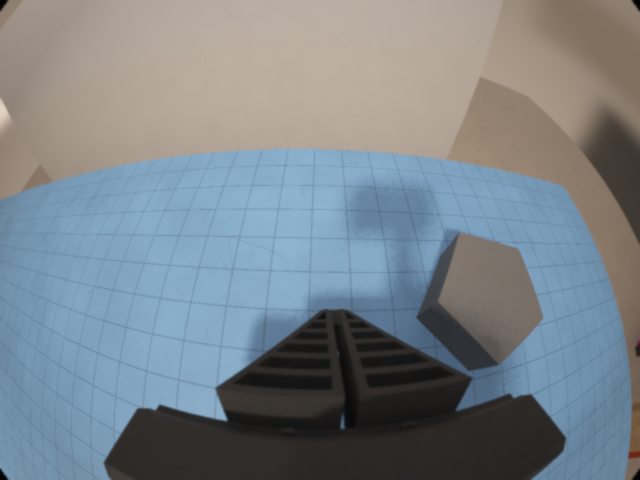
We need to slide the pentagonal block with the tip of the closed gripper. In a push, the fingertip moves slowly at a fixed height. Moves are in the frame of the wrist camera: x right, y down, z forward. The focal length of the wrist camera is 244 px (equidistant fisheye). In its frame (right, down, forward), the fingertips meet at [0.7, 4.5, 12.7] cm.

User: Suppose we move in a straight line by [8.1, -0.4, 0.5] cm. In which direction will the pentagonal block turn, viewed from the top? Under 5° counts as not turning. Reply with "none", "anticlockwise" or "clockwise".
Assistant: none
